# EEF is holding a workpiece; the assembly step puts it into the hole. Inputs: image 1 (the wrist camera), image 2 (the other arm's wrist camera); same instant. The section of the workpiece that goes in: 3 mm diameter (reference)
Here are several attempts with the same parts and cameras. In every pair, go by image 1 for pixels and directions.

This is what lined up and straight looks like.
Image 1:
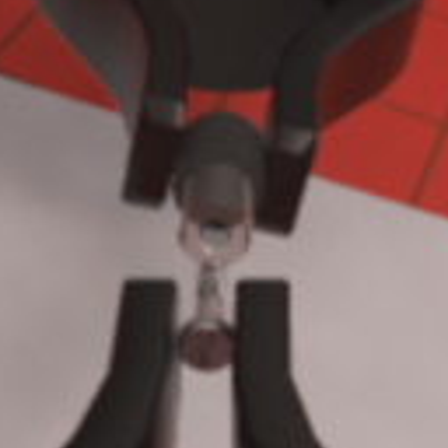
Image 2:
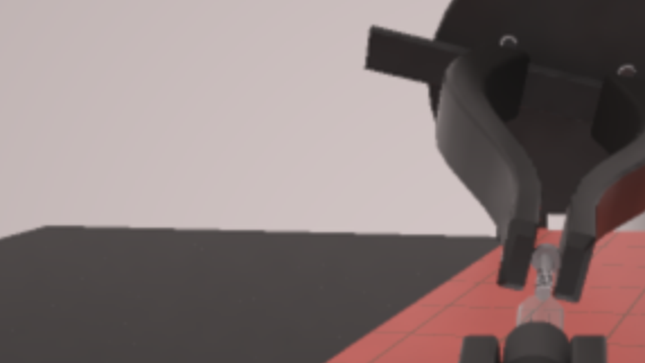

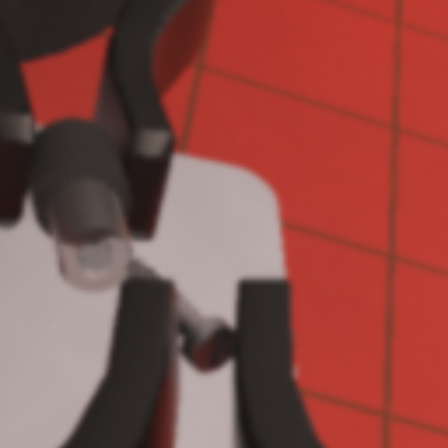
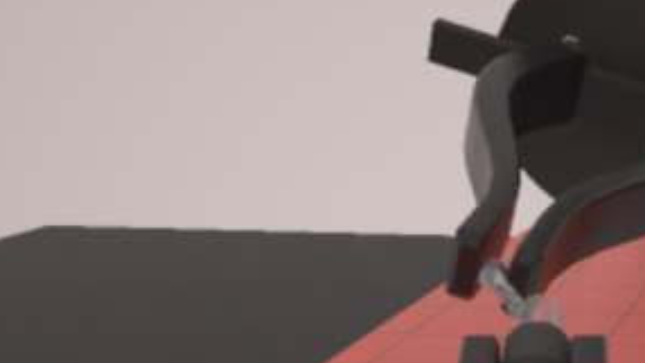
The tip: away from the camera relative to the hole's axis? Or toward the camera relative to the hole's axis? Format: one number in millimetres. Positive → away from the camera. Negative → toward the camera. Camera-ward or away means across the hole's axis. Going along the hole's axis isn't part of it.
1
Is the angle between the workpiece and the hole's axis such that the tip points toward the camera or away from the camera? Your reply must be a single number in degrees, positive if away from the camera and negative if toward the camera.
-9.4
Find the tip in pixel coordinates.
(136, 267)
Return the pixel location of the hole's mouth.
(96, 260)
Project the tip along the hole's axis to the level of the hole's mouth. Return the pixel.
(134, 260)
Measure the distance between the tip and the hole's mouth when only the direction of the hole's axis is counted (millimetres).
1 mm

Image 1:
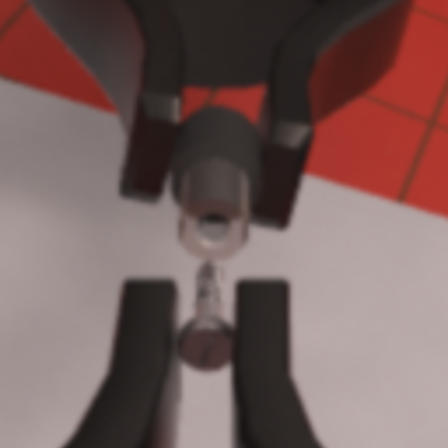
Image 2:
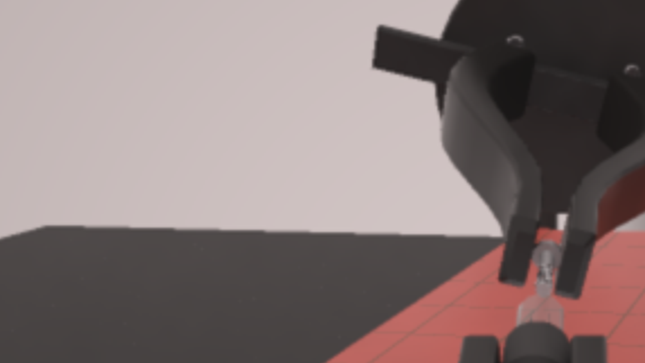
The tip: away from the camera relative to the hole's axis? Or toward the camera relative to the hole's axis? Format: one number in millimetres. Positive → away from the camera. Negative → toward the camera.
0
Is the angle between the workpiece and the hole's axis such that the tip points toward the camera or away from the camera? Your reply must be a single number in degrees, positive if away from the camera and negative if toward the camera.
0.3
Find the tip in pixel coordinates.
(210, 272)
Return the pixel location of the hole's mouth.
(213, 230)
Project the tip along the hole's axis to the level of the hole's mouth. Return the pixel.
(212, 231)
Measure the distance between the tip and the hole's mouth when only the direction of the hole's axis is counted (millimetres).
9 mm
